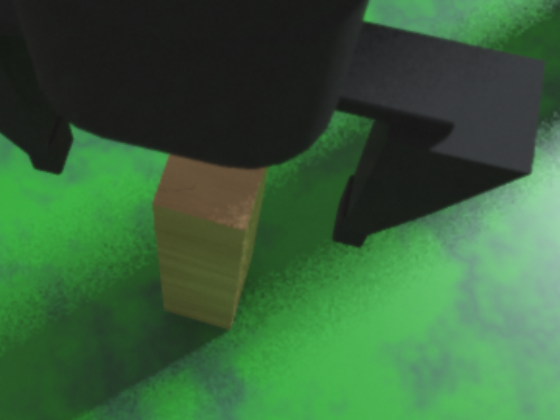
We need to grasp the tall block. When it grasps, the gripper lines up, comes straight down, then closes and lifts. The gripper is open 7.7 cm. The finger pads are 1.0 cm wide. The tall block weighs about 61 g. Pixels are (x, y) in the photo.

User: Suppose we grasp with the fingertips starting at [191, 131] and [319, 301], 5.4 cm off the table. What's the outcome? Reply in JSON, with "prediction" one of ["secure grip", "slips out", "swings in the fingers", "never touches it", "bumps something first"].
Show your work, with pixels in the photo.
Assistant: Way in: clear.
The fingers overlap it by 6.7 cm from their tips.
They meet a corner or a slope.
That's too steep for friction to hold.
Answer: {"prediction": "slips out"}
